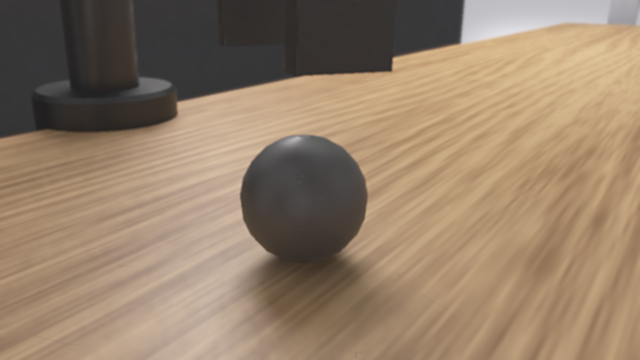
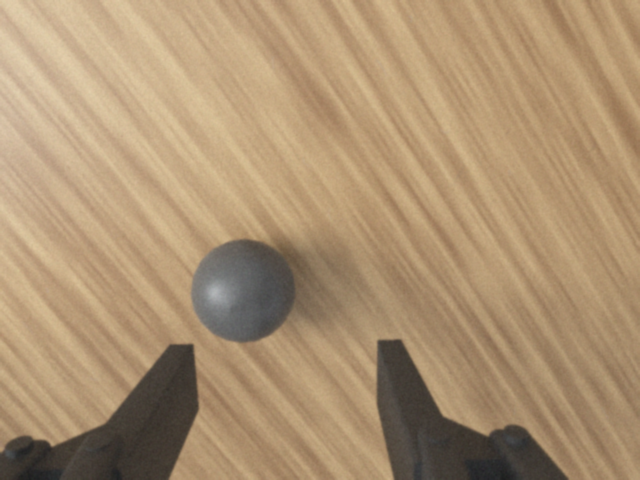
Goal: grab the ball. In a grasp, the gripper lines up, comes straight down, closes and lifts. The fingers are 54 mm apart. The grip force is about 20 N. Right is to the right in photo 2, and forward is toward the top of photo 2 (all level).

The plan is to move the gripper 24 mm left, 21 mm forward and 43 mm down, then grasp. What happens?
It's held firmly, and lifts cleanly.

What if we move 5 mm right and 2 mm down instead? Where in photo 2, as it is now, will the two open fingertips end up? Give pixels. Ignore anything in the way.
(214, 373) and (391, 369)

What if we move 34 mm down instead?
(220, 330) and (365, 327)

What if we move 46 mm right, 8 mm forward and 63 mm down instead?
(340, 285) and (465, 283)

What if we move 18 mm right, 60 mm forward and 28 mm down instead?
(263, 168) and (426, 165)

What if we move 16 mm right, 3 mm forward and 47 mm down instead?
(266, 311) and (401, 308)

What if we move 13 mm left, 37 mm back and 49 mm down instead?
(200, 398) and (328, 395)

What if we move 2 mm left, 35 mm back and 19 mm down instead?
(210, 441) and (361, 437)
